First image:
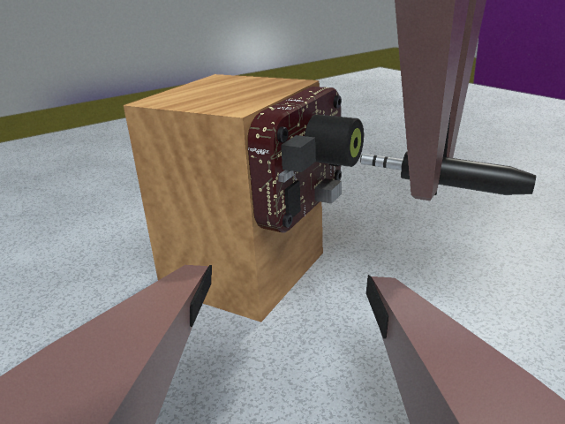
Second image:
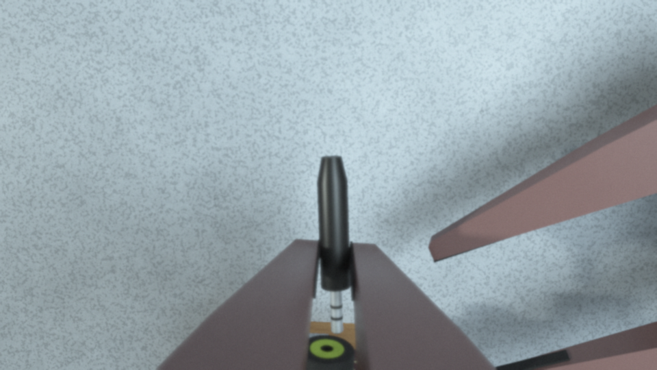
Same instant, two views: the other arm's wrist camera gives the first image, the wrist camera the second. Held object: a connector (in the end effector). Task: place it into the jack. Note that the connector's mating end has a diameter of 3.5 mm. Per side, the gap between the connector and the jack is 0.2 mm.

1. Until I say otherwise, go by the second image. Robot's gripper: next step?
Tilt the connector's rear end 5.2° right and 2.9° to the near side, pivoting on its tip. Shift the connector 3 mm left and 4 mm to the near side. Then slide it straight in.
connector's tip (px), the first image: (361, 158)
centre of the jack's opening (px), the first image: (355, 142)
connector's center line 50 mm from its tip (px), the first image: (528, 183)
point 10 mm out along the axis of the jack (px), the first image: (385, 146)
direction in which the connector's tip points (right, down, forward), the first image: [-0.91, -0.19, 0.36]
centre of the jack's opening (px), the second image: (327, 348)
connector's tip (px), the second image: (337, 331)
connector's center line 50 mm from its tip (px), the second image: (331, 161)
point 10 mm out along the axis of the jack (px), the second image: (328, 316)
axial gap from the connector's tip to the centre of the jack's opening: 3 mm
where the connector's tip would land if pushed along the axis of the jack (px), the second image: (336, 341)
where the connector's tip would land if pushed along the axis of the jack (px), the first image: (352, 157)

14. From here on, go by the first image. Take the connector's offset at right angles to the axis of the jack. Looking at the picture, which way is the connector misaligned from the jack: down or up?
Down

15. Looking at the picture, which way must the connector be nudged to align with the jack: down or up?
Up

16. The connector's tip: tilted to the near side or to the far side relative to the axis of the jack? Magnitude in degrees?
near side, 5.9°

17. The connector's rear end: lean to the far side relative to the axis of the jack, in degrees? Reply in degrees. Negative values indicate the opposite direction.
5.9
